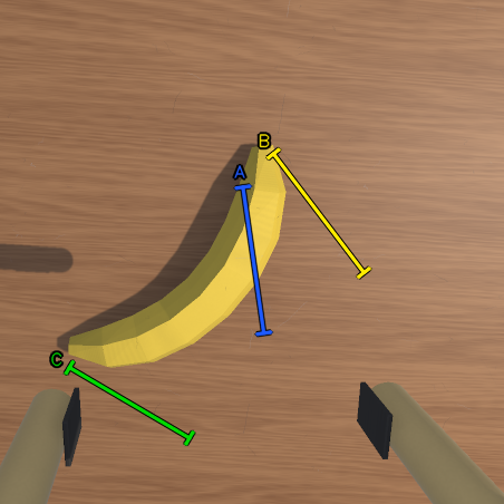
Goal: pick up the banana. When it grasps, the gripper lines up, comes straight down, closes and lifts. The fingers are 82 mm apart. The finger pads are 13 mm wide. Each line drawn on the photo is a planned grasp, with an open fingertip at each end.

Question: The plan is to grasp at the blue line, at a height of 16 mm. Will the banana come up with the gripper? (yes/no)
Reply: no
